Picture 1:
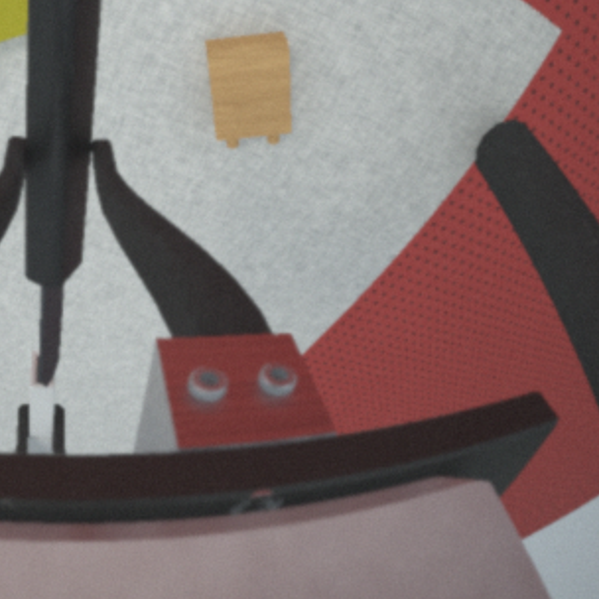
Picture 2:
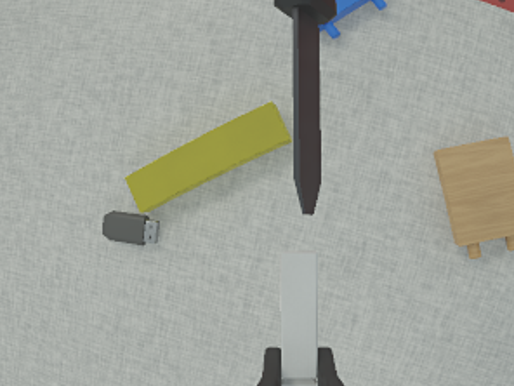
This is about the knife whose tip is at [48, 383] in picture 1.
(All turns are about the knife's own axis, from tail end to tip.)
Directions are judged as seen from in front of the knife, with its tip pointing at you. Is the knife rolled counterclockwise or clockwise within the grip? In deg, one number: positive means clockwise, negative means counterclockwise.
-30.5
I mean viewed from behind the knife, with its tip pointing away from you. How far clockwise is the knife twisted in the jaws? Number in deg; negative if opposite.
30.5
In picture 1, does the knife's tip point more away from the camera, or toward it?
Away
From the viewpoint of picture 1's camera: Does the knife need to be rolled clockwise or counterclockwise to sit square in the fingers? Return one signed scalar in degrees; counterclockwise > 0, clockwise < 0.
30.5
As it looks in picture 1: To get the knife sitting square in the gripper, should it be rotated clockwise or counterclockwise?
Counterclockwise
